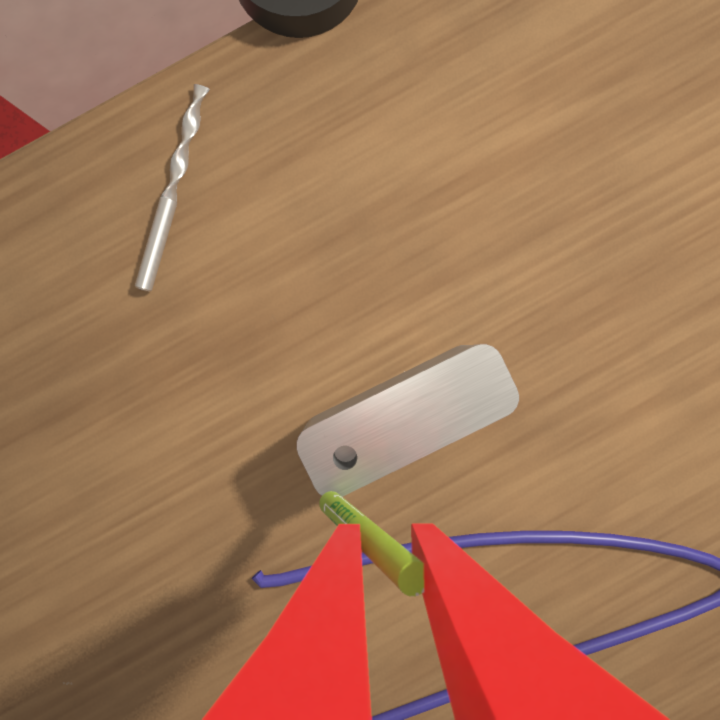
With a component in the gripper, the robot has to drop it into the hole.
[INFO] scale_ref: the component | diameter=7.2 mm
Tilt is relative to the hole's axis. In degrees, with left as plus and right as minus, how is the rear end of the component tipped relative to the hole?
-17°
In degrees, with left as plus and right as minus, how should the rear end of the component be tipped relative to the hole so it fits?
+17°
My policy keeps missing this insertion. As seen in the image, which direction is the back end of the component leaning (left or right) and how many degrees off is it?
Right, 17 degrees
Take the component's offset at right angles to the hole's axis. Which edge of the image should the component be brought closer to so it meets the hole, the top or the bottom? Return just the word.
top
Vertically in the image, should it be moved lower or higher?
Higher
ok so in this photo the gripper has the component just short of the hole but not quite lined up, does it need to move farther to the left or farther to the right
farther to the right
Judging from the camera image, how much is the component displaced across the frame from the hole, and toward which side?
4 mm toward the left
